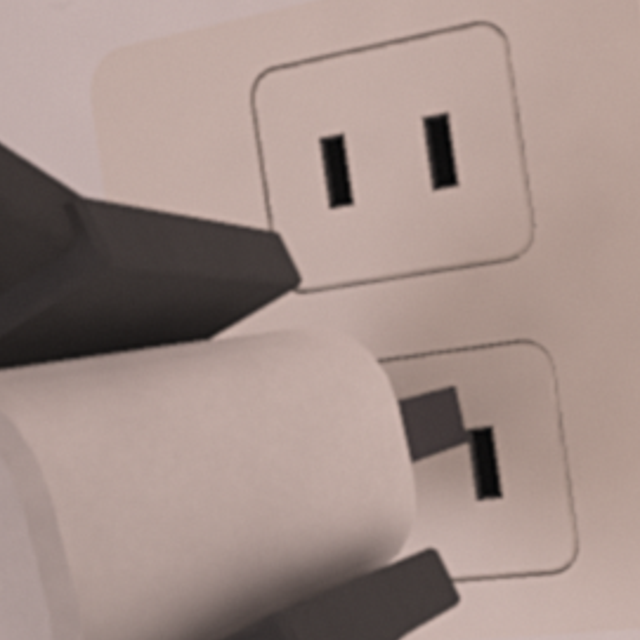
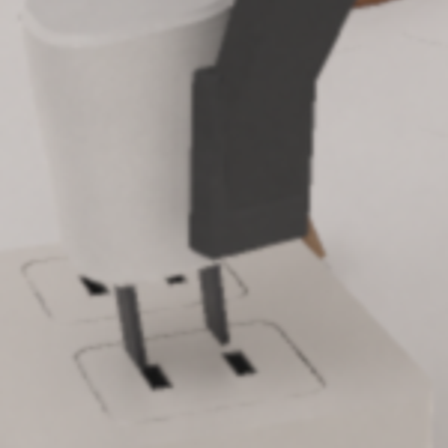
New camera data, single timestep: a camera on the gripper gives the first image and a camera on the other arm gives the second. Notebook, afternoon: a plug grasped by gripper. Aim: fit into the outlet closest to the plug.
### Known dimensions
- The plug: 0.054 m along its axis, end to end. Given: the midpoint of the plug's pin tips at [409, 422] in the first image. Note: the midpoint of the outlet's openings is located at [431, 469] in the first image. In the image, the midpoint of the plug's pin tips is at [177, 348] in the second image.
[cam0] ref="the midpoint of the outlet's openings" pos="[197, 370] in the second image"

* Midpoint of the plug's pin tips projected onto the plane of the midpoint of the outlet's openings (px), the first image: [414, 421]
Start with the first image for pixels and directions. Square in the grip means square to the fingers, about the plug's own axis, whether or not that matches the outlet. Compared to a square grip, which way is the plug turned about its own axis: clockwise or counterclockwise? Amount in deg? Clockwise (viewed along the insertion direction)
18° clockwise
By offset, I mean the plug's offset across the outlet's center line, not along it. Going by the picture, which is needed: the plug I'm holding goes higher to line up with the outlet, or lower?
lower
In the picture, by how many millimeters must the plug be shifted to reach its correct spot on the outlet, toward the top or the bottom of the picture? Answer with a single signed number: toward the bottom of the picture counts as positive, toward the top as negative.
+5.5 mm
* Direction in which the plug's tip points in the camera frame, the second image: [0.10, 0.80, 0.59]
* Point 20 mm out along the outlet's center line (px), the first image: [326, 501]
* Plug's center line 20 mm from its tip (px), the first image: [279, 462]
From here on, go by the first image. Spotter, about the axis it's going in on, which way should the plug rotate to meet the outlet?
Clockwise
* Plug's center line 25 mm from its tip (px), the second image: [154, 195]
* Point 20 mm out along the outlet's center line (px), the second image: [193, 240]
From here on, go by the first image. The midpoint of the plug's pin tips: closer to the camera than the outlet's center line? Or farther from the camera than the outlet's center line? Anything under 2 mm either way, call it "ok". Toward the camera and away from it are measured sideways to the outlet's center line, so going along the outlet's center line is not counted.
ok
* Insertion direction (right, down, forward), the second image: [0.01, 0.86, 0.51]
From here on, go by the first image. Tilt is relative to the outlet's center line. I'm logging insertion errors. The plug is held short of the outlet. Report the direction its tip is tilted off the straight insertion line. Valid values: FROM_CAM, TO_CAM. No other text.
TO_CAM
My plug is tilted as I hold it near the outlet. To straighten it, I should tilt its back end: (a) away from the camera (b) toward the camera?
b
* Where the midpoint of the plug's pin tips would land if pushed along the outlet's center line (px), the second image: [178, 355]
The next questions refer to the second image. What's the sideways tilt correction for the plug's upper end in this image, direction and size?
Right, 6°
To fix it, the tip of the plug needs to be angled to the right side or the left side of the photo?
It needs to be angled to the left side.
